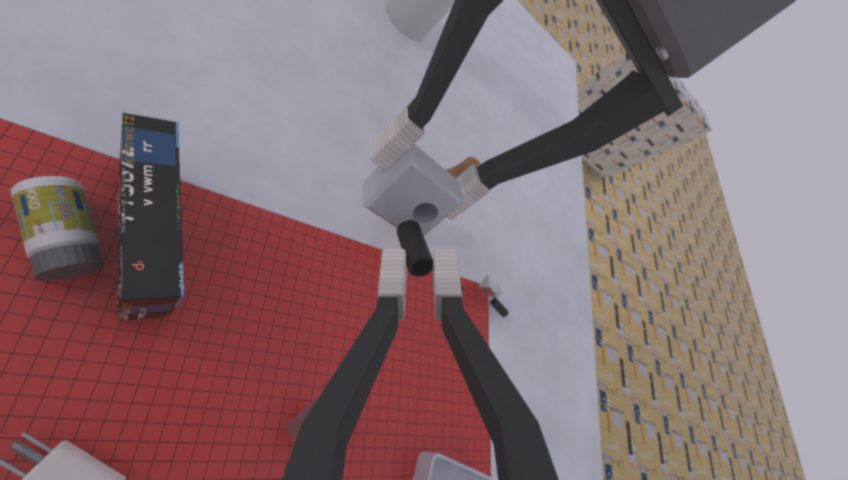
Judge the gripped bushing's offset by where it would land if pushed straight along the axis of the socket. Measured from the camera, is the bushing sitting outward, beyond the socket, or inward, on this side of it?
Outward

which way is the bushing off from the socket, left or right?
left

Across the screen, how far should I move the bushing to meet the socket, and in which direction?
8.7 mm to the right

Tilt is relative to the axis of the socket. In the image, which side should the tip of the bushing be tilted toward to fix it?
Right

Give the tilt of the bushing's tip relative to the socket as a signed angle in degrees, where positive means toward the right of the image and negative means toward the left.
-7°

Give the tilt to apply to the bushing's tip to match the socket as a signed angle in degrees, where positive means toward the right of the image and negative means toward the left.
+7°
